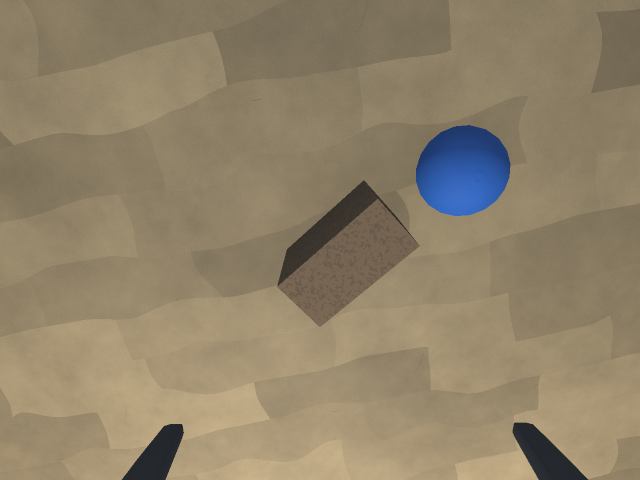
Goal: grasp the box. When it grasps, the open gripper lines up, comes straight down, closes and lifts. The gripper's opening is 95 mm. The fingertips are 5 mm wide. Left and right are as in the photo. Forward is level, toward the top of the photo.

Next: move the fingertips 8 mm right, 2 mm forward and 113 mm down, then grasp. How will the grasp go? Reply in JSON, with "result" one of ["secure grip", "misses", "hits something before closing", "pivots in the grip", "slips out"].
{"result": "secure grip"}
